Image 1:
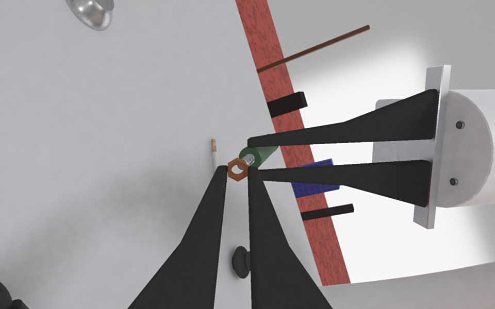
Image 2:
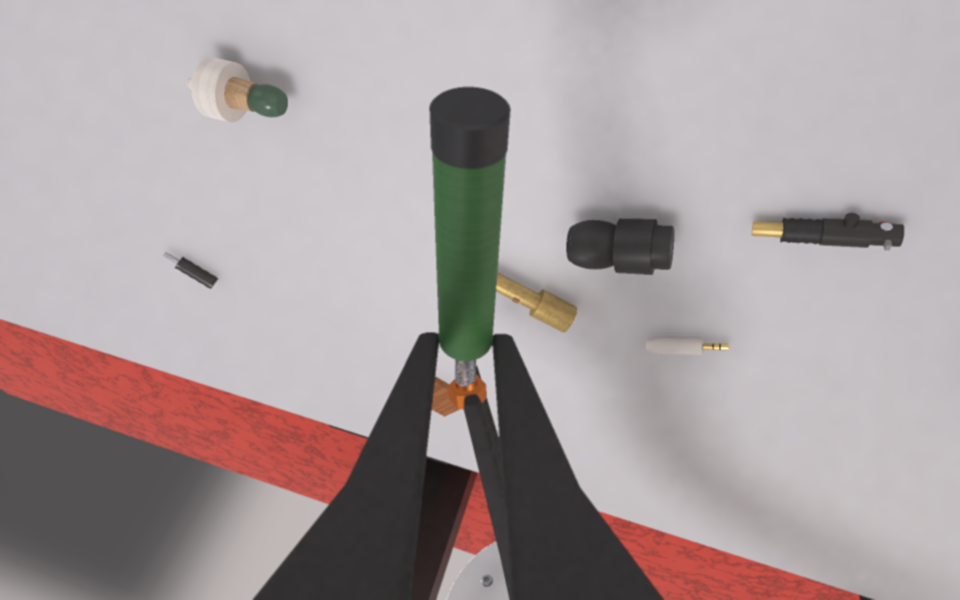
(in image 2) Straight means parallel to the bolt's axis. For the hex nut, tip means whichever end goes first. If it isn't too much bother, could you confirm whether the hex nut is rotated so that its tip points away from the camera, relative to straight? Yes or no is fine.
Yes
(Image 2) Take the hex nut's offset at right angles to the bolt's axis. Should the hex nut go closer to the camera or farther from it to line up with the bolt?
Closer
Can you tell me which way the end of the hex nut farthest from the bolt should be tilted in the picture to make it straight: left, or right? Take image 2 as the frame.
Left
